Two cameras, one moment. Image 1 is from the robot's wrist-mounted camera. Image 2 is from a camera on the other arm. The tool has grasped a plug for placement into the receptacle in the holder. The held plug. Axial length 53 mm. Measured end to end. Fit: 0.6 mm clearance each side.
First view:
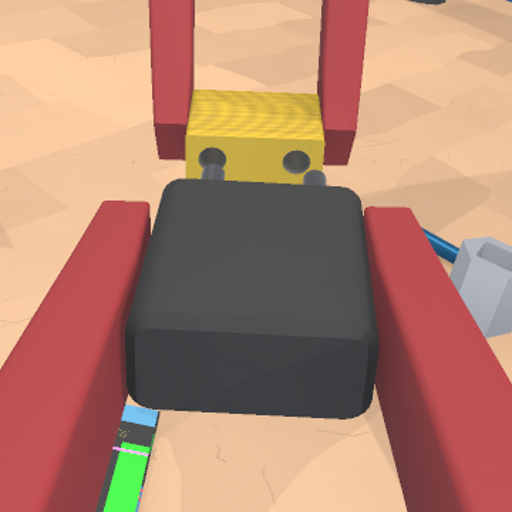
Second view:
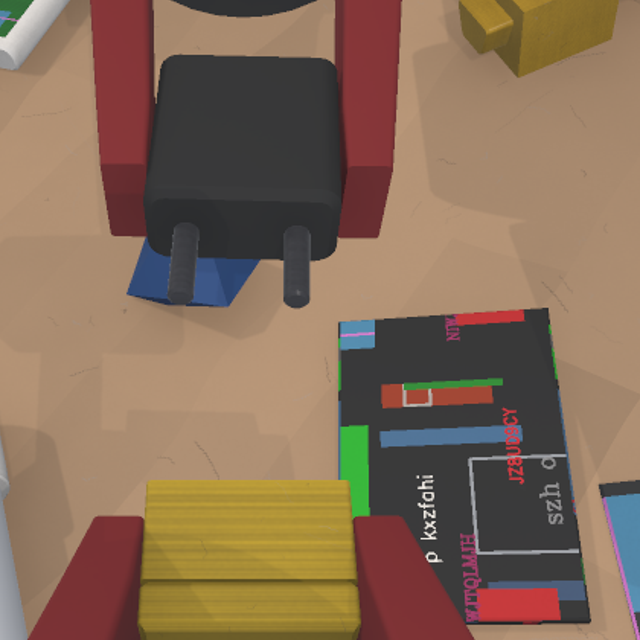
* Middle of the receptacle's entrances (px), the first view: (254, 160)
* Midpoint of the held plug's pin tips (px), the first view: (264, 175)
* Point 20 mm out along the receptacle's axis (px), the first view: (253, 211)
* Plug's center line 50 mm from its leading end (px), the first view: (251, 358)
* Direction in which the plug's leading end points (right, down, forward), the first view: [0.02, -0.44, 0.90]
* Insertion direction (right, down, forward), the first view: [-0.02, -0.48, 0.88]
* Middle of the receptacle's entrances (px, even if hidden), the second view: (248, 500)
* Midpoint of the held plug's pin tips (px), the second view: (238, 300)
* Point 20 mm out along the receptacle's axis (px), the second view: (247, 399)
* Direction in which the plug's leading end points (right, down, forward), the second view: [-0.04, 0.85, -0.53]
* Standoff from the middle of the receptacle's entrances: 29.2 mm
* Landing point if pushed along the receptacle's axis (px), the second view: (238, 449)
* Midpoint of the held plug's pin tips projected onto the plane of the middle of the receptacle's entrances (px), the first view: (263, 104)
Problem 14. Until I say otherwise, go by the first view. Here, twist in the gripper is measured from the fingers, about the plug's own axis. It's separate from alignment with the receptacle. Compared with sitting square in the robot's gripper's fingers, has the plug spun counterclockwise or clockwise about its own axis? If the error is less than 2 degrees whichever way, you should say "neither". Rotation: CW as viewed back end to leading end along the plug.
neither
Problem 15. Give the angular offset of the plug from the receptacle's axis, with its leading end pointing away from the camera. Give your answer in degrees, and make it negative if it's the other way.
2
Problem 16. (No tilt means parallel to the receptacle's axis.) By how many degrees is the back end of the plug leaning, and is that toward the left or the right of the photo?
2°, toward the left.
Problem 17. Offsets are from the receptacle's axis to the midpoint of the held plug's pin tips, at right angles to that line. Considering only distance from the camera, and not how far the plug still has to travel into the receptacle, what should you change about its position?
Move it farther from the camera
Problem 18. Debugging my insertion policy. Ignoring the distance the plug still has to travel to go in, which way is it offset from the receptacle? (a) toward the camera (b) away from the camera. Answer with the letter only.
a
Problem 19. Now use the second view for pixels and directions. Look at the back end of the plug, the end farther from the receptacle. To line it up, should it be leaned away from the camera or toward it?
Away
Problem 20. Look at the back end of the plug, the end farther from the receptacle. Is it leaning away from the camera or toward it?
Toward it
